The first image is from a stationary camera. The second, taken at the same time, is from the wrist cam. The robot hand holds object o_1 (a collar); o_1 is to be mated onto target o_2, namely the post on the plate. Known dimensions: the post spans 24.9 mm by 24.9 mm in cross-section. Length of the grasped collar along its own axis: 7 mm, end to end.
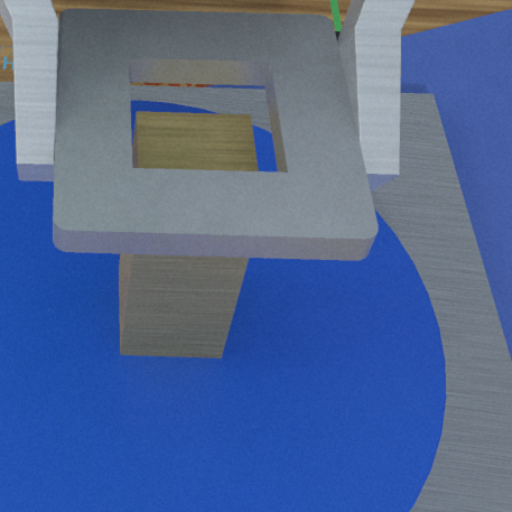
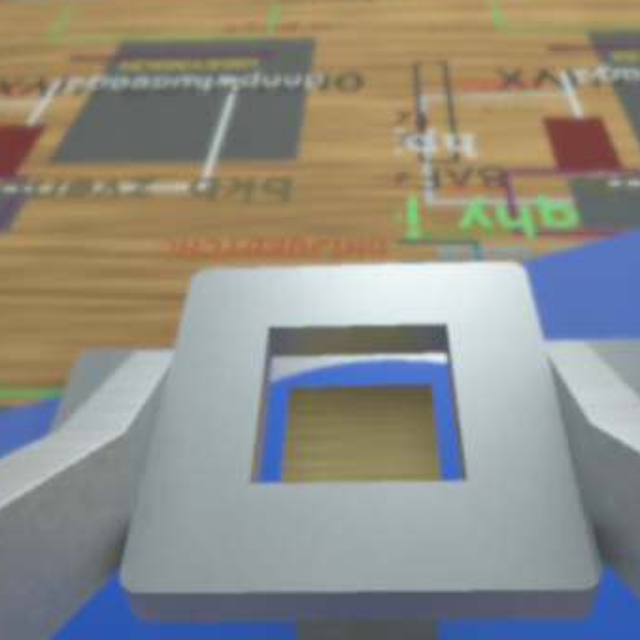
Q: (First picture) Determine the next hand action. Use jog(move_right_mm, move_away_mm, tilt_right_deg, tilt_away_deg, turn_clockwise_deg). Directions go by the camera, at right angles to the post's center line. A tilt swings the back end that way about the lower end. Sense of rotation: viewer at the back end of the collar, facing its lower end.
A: jog(0.2, -0.9, 0, 0, 0)
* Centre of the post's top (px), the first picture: (197, 157)
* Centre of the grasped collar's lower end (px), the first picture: (200, 136)
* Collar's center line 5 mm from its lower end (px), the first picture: (203, 120)
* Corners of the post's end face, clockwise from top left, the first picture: (136, 111), (250, 114), (263, 206), (139, 203)
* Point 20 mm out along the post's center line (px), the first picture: (209, 92)
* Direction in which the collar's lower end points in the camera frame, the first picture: [0.00, 0.67, 0.75]
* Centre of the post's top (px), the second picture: (360, 445)
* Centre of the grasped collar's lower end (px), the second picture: (359, 426)
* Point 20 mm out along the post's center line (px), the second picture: (356, 359)
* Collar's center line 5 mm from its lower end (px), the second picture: (358, 406)
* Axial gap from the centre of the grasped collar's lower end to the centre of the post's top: 5.7 mm
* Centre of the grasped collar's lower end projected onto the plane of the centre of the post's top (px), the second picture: (360, 449)
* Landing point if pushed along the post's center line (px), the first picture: (197, 153)
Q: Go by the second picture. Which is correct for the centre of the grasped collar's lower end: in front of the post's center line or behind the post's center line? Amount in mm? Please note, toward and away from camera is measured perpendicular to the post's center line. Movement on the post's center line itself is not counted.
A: 0.9 mm in front
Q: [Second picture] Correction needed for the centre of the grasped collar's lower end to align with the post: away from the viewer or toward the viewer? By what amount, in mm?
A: 0.9 mm away
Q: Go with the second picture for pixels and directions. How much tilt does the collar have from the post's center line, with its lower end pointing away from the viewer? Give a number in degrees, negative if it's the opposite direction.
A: 0.2
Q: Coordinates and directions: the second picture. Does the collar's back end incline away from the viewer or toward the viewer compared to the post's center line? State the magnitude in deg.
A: 0.2° toward
